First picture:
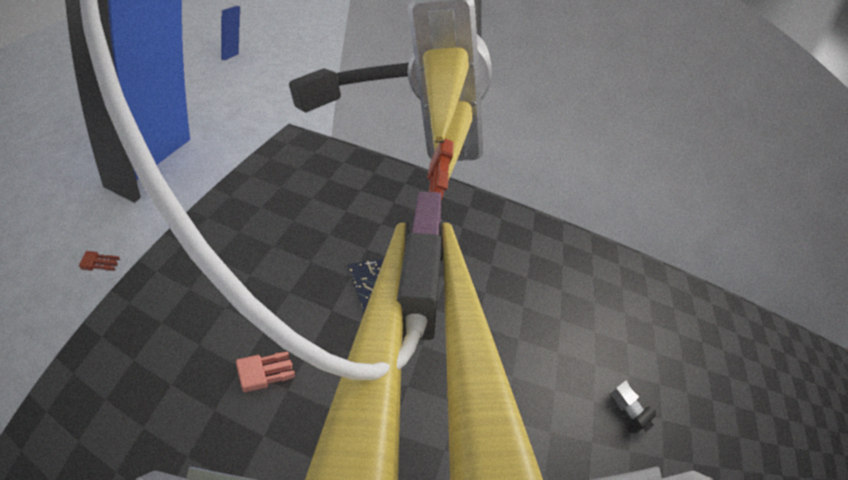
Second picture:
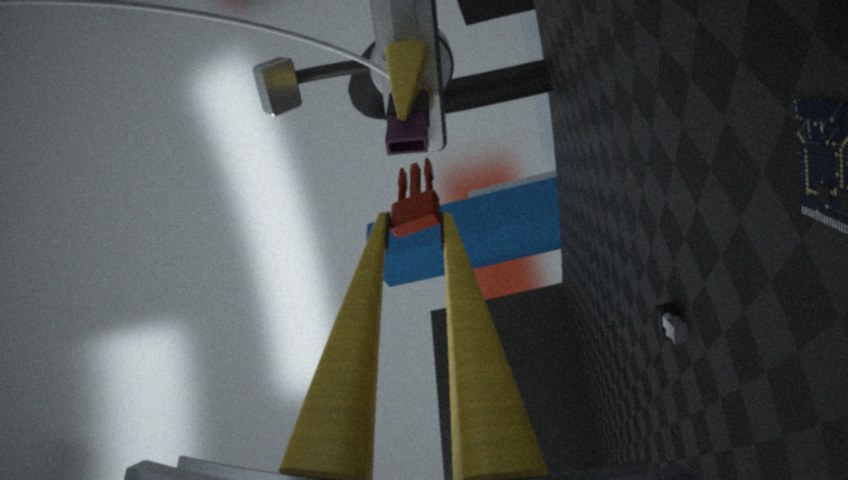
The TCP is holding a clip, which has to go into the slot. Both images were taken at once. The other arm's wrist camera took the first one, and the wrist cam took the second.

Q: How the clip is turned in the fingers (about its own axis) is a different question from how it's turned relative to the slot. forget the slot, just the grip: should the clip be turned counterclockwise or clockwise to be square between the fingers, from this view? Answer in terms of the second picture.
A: clockwise

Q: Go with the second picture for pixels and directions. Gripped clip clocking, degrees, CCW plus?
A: +27°

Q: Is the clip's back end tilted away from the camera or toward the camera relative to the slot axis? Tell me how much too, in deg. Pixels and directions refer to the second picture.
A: 0 degrees

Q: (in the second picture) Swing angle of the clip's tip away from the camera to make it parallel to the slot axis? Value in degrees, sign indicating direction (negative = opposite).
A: 0

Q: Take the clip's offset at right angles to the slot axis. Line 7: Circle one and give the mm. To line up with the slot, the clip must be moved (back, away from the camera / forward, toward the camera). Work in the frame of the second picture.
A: Forward, toward the camera, 1.7 mm

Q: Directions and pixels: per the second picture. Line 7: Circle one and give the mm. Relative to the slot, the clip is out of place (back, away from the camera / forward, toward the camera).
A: Back, away from the camera, 1.7 mm

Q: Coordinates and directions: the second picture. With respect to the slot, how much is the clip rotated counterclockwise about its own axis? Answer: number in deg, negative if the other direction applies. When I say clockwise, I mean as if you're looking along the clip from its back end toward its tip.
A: 20

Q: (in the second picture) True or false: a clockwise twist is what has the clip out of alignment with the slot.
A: False
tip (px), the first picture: (436, 198)
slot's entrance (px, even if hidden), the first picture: (429, 211)
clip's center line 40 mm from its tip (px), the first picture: (441, 156)
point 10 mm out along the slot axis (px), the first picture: (431, 198)
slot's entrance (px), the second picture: (406, 146)
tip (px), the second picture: (415, 166)
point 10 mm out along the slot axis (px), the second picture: (406, 156)
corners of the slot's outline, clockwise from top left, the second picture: (388, 142), (423, 139), (424, 150), (390, 153)
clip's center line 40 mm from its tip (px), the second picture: (415, 219)
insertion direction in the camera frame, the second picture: [-0.01, -0.70, 0.72]
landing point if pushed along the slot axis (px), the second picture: (416, 149)
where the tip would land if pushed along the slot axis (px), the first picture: (434, 219)

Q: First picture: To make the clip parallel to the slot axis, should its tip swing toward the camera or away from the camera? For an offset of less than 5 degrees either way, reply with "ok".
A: ok
